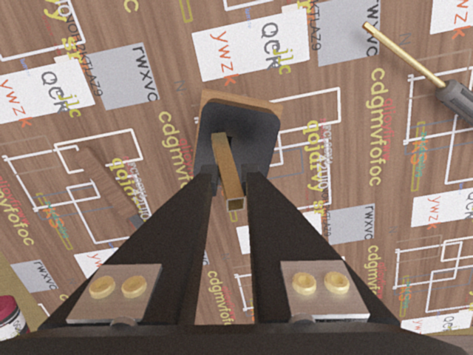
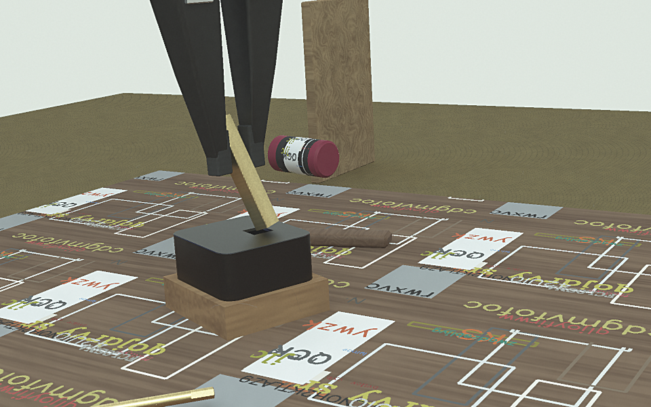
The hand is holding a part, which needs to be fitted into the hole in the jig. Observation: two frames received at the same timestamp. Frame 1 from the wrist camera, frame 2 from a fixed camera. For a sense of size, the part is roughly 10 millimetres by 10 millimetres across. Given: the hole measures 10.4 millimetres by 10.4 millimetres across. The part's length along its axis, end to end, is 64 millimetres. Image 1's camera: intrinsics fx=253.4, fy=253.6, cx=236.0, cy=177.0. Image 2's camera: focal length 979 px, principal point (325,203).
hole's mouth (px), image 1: (223,143)
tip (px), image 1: (218,138)
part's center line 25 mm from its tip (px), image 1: (224,160)
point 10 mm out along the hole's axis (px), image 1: (223,147)
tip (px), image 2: (267,225)
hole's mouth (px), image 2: (257,230)
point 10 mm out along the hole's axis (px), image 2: (256,212)
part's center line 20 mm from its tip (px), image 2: (252,192)
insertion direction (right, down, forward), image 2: [0.05, 0.97, 0.24]
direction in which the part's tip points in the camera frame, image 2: [0.40, 0.90, 0.14]
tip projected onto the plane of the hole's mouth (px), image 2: (268,230)
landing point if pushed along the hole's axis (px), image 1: (218,138)
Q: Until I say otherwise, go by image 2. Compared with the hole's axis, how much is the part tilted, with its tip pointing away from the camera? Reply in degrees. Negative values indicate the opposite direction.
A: -7
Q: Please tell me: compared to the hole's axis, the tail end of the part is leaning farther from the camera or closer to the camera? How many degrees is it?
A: 7° farther
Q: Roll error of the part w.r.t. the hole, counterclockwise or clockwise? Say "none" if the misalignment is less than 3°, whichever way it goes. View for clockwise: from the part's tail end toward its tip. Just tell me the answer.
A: counterclockwise
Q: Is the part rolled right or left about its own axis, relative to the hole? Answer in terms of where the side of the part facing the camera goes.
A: right
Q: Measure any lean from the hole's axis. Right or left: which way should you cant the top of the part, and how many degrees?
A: Right, 20 degrees
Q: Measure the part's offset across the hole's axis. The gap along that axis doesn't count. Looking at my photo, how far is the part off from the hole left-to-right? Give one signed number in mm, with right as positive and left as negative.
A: +5.5 mm
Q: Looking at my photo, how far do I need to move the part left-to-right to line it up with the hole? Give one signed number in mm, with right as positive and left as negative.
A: -5.5 mm
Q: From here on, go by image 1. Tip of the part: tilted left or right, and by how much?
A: Left by 14°
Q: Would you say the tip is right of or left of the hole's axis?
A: left
